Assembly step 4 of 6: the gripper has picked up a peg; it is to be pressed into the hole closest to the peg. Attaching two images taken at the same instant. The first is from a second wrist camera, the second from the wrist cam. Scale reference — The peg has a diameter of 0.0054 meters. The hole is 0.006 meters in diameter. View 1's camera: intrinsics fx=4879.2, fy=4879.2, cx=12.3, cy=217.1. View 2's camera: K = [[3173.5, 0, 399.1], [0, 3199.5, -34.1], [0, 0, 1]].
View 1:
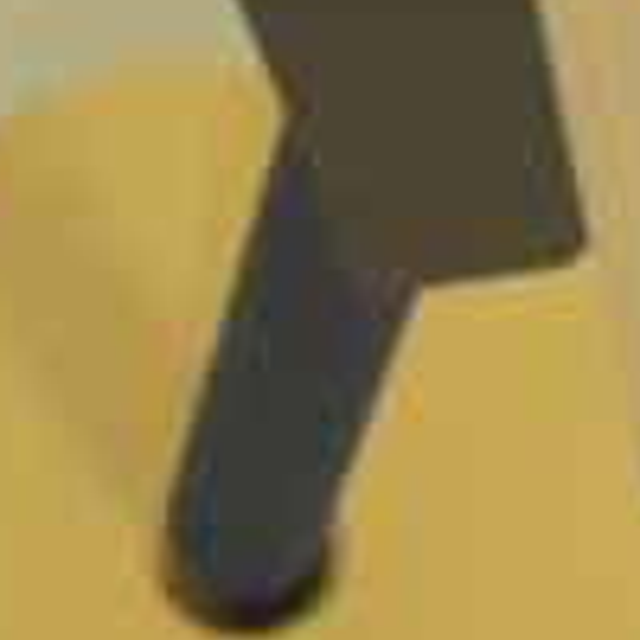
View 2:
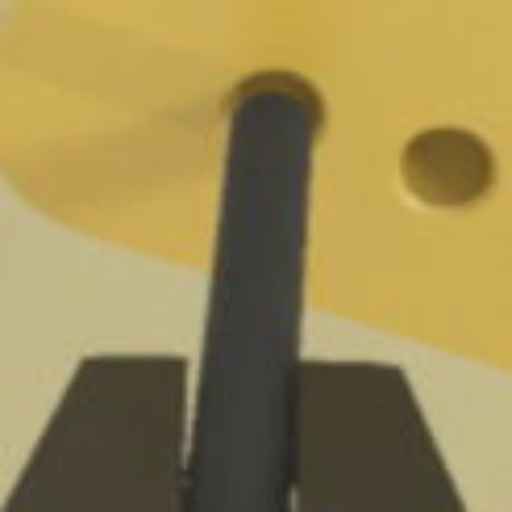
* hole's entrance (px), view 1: [242, 546]
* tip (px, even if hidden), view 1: [243, 526]
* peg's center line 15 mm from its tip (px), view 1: [306, 341]
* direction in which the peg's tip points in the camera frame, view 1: [-0.09, 0.43, 0.90]
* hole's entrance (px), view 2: [274, 115]
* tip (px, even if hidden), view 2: [271, 129]
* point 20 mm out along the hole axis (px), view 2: [247, 289]
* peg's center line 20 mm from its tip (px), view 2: [259, 263]
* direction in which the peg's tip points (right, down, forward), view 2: [0.00, -0.33, 0.94]
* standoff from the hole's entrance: 1.7 mm
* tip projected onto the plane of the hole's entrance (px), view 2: [273, 115]
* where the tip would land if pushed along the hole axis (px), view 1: [244, 546]
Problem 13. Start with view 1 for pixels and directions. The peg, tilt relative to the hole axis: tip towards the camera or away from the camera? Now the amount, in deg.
1.1 deg away
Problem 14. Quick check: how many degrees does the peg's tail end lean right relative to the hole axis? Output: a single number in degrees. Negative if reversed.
8.2
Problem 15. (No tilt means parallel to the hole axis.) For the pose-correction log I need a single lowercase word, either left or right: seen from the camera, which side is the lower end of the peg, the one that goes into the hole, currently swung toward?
left
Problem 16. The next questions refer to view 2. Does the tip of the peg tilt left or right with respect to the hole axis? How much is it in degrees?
1.4 deg left
